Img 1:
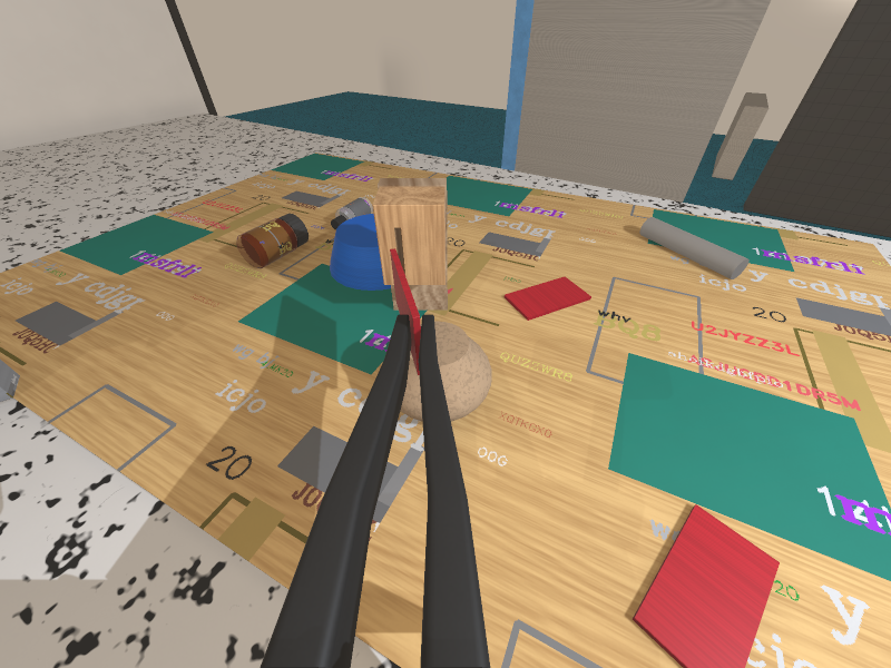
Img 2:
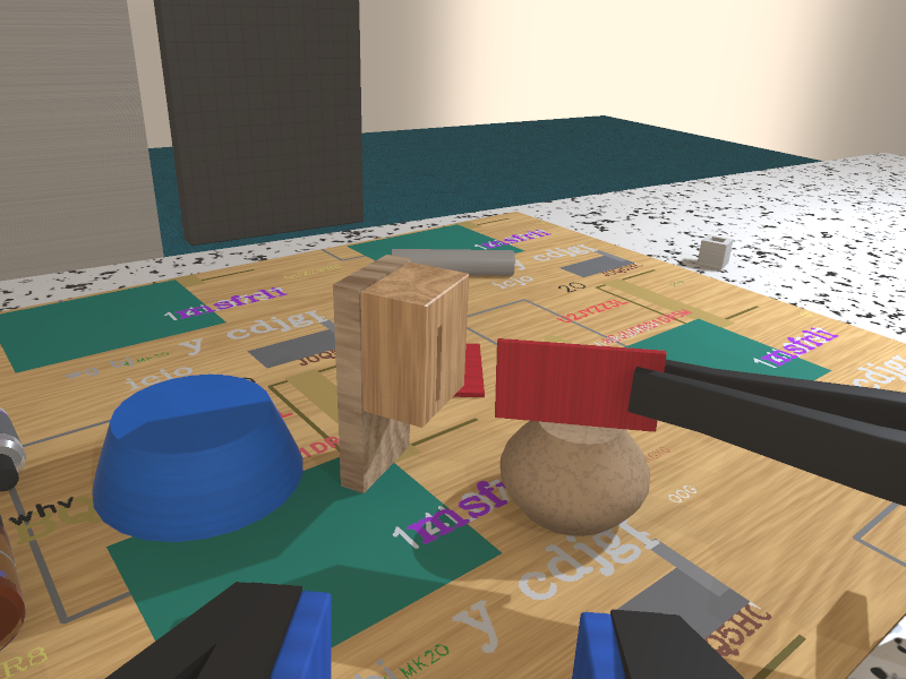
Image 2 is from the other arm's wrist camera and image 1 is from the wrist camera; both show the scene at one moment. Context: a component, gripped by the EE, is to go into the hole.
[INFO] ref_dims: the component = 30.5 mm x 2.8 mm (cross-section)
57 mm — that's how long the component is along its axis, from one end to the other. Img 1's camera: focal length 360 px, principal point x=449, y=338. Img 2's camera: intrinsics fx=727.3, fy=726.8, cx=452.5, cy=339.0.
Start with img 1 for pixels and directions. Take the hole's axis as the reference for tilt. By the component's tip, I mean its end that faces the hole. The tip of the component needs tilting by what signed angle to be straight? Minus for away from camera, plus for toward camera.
+6°
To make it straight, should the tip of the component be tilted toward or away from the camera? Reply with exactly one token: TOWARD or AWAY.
TOWARD
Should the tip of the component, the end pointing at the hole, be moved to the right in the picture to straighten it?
Yes
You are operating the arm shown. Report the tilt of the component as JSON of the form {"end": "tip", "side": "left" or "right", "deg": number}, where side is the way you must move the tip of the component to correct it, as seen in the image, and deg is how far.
{"end": "tip", "side": "right", "deg": 15}
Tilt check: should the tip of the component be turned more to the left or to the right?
right
